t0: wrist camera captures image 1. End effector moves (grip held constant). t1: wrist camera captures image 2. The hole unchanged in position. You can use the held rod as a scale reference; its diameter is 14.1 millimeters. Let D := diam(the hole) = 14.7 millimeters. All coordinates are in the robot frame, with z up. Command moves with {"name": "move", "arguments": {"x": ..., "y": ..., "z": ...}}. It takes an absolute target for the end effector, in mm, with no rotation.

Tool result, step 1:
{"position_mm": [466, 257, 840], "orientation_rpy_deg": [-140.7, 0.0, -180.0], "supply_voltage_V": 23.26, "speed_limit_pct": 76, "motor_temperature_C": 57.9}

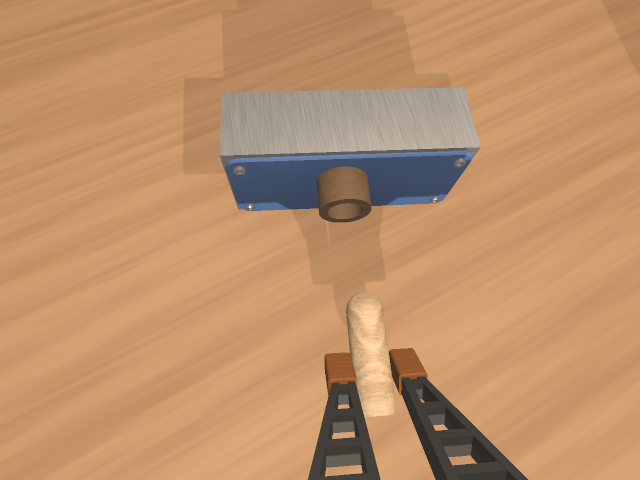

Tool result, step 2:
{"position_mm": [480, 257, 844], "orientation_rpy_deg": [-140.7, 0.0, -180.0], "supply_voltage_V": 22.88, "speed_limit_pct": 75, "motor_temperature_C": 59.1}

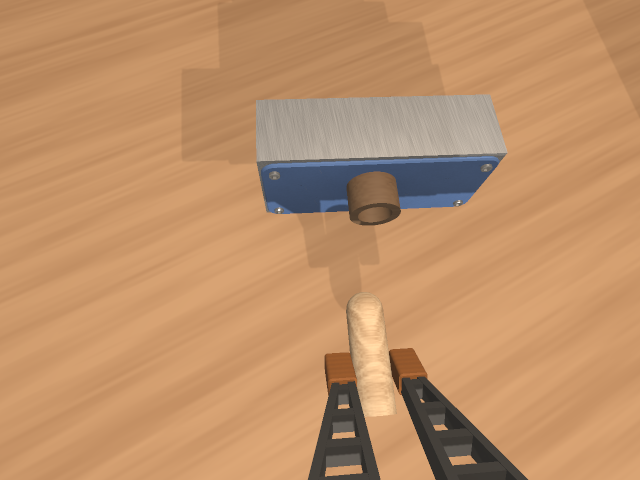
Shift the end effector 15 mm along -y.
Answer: {"name": "move", "arguments": {"x": 480, "y": 242, "z": 844}}
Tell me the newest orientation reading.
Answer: [-140.7, 0.0, -180.0]
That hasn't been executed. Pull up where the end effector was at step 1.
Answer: [466, 257, 840]
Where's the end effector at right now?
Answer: [480, 257, 844]
